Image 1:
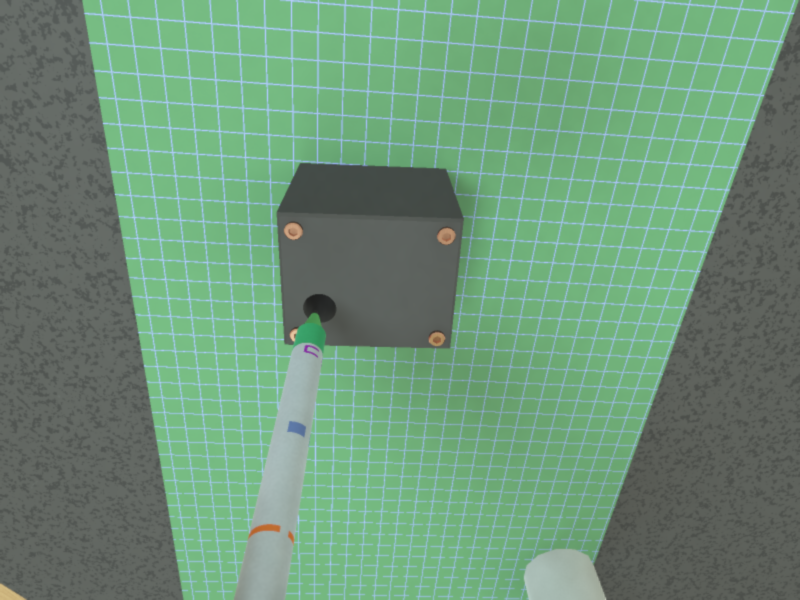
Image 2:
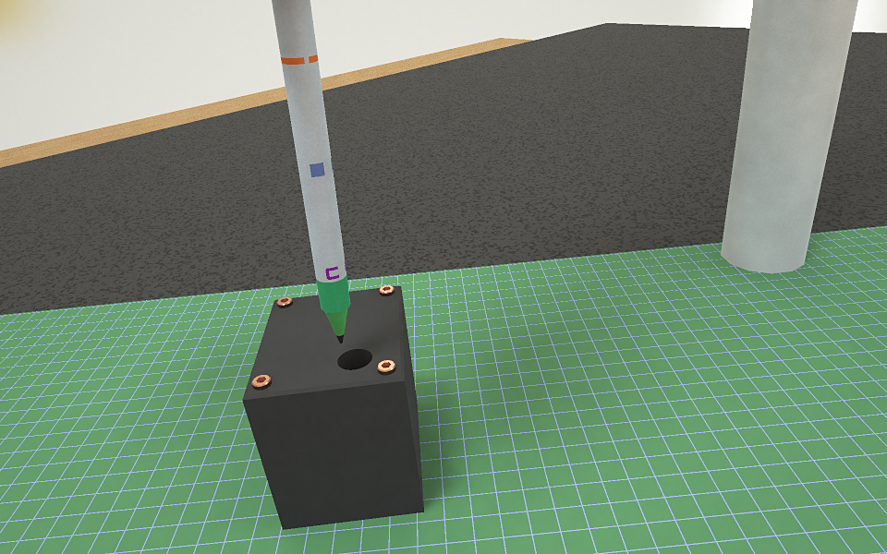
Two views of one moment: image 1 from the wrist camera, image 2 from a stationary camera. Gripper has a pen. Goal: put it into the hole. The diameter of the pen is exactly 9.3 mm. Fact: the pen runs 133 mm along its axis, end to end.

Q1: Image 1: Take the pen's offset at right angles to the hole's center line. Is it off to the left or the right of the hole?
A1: left
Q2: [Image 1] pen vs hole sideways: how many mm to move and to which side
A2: 1.1 mm, right
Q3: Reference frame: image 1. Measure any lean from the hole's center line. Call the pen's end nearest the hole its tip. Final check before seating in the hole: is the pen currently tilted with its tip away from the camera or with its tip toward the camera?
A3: It is tilted with its tip 3° toward the camera.
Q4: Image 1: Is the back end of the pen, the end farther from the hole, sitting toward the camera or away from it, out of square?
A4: Away from it
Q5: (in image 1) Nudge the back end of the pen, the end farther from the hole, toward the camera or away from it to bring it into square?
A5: Toward the camera
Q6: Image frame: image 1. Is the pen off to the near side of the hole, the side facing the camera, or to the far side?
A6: near
